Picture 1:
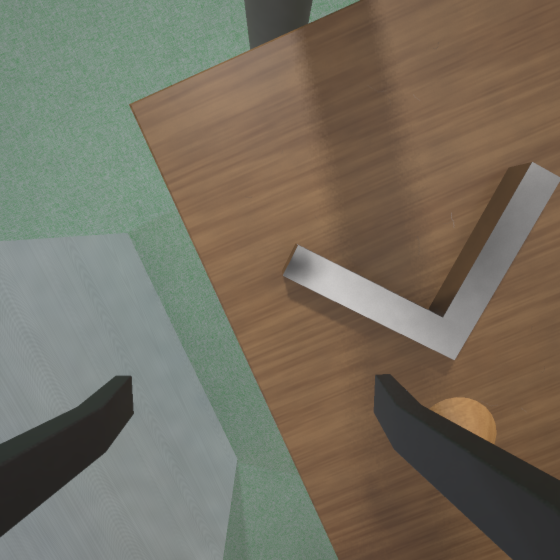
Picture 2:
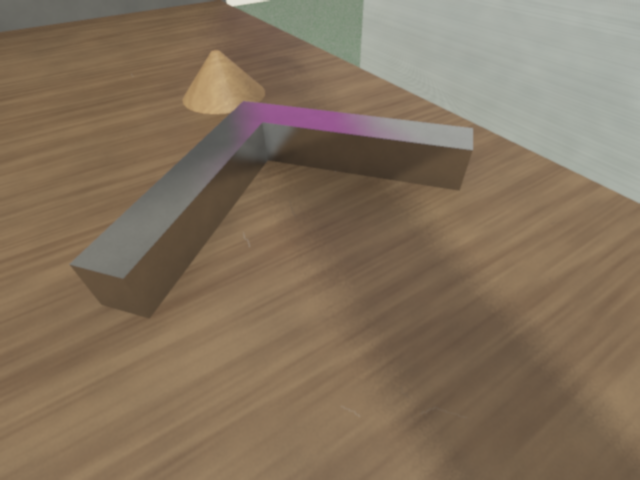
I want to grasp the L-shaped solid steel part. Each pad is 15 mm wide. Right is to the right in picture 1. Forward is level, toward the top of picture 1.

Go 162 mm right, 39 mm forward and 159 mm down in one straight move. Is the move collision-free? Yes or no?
Yes
